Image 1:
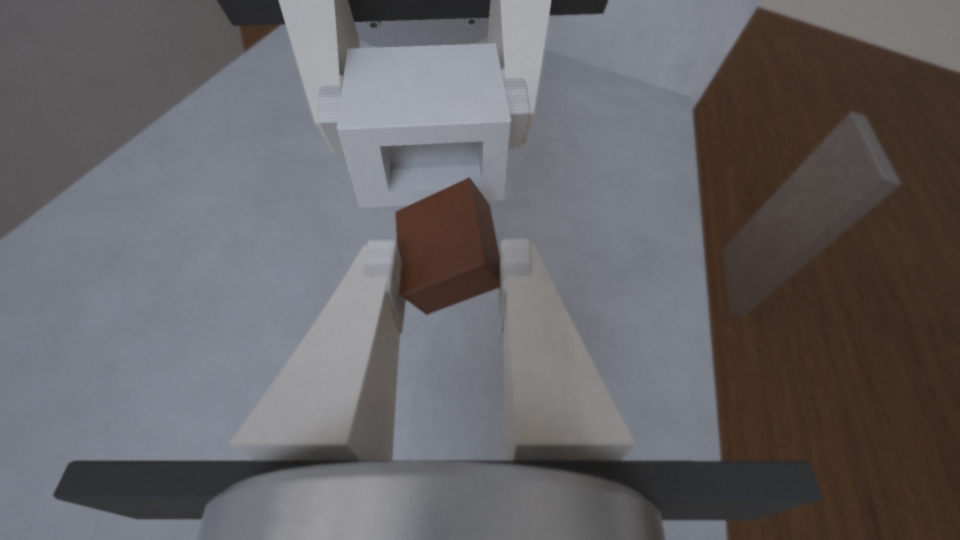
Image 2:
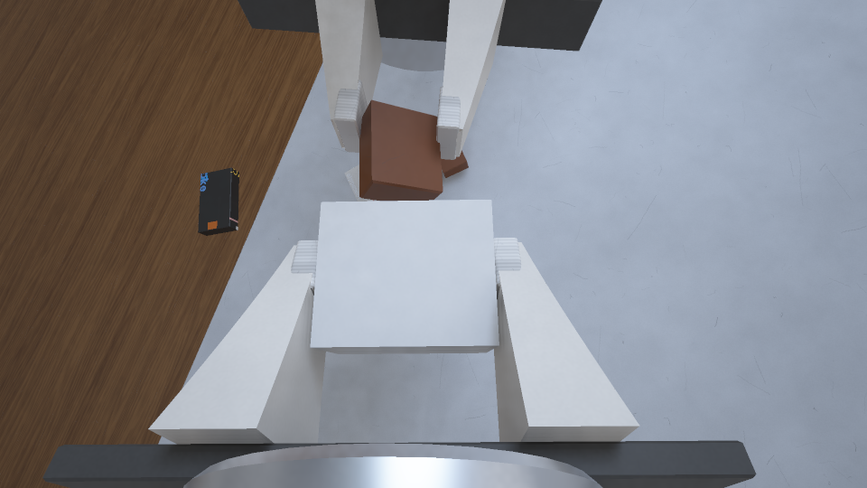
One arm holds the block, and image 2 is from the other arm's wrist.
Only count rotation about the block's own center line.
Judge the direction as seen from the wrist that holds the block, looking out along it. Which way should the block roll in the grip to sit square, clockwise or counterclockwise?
clockwise
